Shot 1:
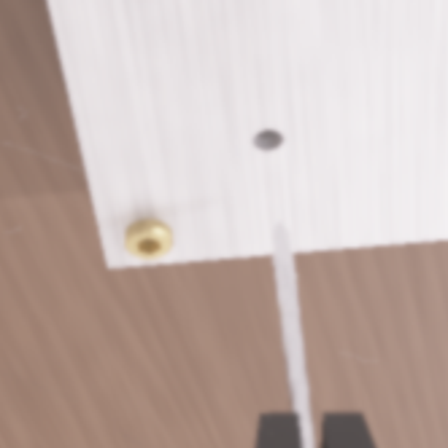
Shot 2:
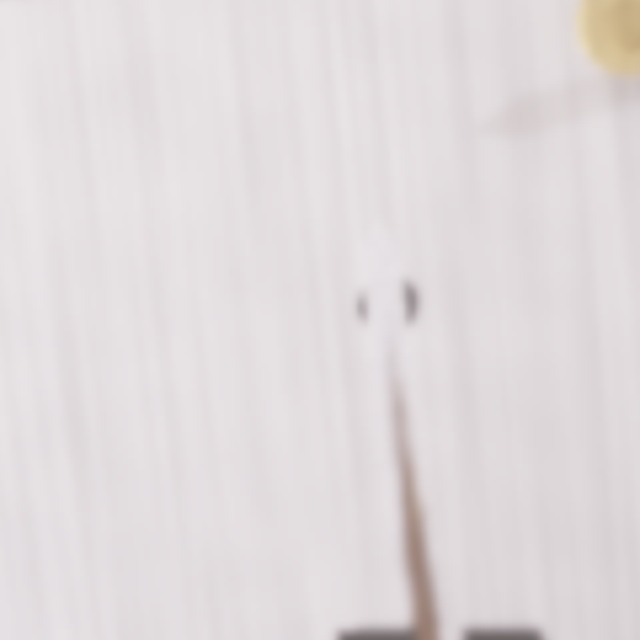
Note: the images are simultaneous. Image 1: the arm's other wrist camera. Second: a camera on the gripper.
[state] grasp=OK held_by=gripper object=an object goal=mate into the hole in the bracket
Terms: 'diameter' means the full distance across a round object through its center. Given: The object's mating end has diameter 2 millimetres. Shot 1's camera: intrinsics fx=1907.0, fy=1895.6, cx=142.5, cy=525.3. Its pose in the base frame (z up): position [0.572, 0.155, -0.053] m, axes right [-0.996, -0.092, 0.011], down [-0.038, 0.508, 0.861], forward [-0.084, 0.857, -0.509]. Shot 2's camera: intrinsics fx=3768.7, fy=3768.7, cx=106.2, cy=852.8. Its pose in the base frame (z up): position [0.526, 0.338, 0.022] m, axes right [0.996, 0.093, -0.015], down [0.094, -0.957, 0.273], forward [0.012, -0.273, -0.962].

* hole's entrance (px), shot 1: (268, 140)
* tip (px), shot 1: (279, 221)
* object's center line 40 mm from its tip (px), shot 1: (302, 428)
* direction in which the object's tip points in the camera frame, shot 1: [0.00, -0.61, 0.79]
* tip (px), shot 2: (376, 226)
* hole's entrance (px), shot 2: (388, 305)
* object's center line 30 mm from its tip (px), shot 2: (410, 520)
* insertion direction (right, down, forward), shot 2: [0.01, -0.27, 0.96]
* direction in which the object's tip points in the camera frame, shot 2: [0.00, -0.61, 0.79]
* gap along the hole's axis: 7.1 mm
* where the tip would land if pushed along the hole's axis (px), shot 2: (369, 212)
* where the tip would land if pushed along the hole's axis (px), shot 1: (276, 172)

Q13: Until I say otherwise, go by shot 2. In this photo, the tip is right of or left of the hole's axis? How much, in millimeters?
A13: left, 1.2 mm

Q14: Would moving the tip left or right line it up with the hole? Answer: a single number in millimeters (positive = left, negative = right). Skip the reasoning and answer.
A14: -1.2

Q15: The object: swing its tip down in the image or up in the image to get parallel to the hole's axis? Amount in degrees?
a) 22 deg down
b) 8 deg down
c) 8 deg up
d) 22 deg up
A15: a

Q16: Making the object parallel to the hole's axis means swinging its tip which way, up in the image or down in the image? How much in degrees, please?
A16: down, 22 deg

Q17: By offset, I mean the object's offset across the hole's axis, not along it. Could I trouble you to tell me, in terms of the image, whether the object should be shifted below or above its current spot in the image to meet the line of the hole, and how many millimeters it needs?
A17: Below, 5.3 mm

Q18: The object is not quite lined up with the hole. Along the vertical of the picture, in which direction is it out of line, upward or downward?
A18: Upward
